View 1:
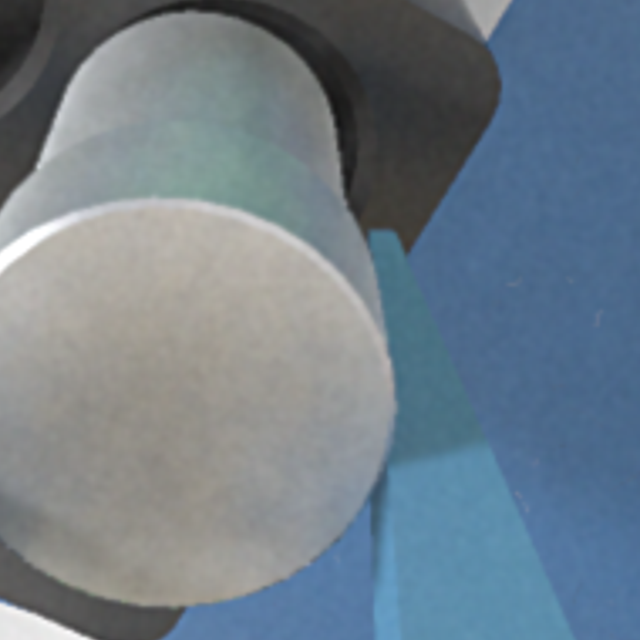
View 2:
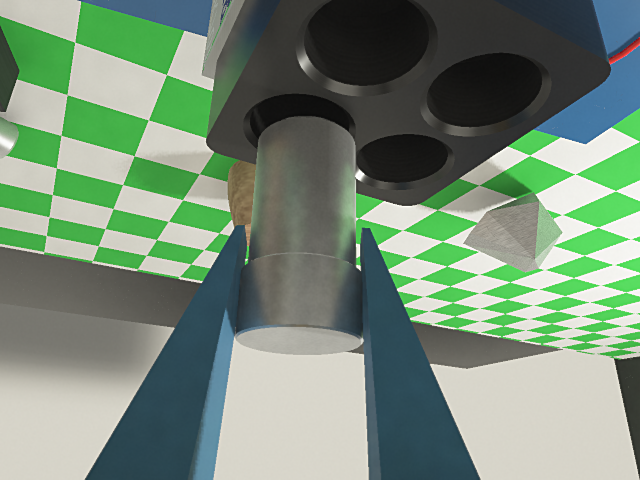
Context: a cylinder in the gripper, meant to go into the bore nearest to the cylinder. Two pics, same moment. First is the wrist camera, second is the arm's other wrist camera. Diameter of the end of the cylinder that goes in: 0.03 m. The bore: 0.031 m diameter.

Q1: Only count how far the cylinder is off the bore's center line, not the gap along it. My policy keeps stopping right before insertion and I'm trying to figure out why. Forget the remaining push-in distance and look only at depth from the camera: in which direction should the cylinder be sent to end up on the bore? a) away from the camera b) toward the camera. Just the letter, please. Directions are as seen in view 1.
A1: a
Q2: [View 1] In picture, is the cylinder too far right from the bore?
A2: No
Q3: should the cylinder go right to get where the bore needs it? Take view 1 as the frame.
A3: yes
